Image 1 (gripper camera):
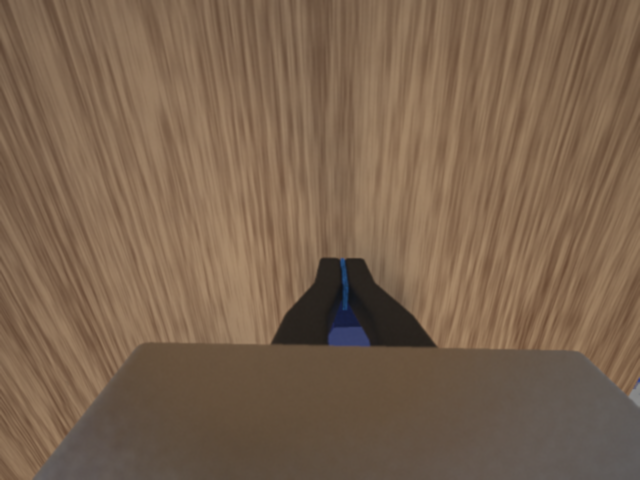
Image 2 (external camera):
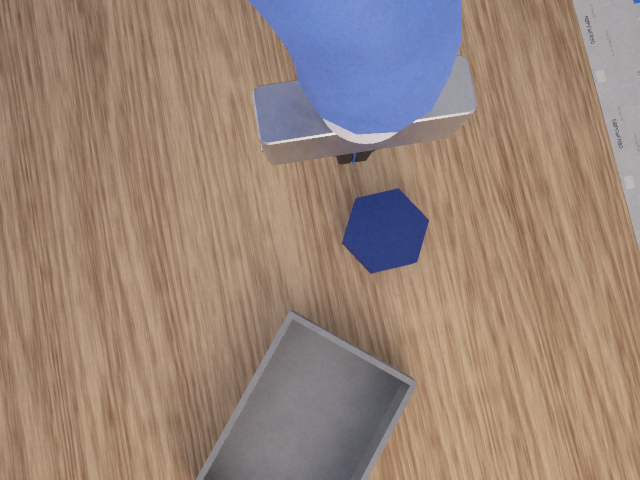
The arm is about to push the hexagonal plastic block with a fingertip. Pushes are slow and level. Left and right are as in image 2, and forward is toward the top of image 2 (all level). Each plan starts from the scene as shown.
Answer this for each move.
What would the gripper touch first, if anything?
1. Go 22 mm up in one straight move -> Nothing
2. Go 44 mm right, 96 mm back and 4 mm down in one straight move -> The hexagonal plastic block
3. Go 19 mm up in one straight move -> Nothing
